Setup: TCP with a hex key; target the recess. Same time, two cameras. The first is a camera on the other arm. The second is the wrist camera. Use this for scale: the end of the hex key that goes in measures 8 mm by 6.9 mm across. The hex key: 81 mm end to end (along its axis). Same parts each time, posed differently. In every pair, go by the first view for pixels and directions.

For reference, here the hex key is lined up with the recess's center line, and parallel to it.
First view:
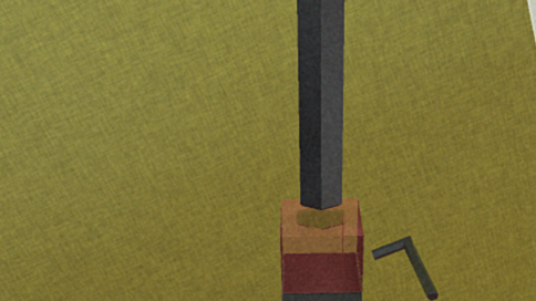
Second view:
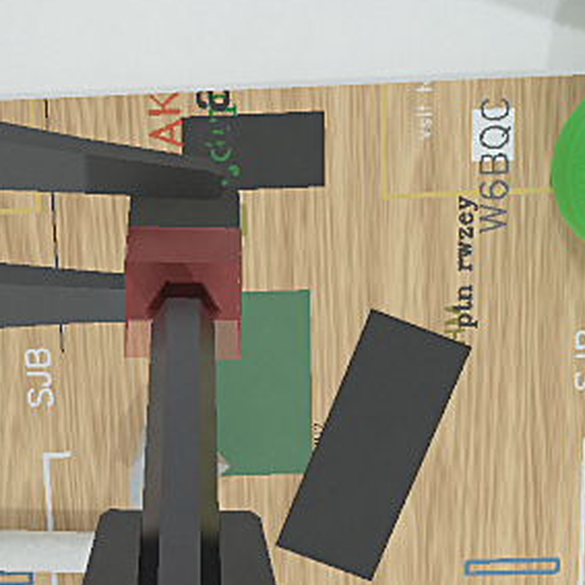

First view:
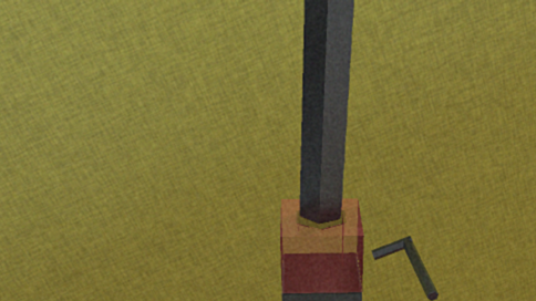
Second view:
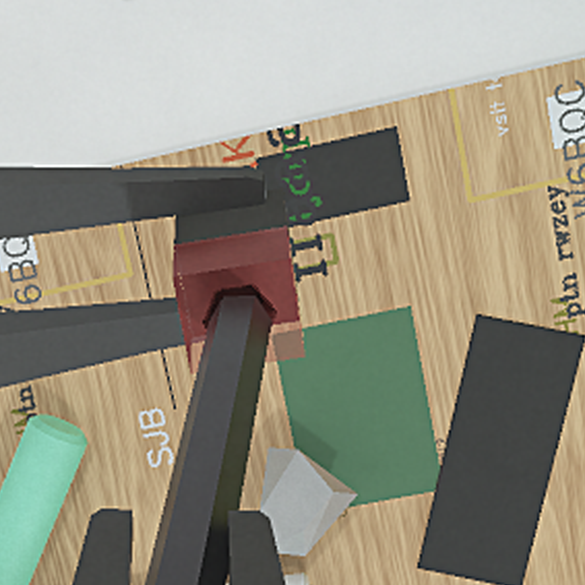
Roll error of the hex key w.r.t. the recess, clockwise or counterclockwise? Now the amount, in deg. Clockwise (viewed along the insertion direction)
Clockwise, 6.0 degrees
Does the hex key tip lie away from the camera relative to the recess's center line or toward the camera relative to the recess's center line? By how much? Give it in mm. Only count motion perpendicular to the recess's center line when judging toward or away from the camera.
Away, 0.2 mm
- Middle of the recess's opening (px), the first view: (320, 216)
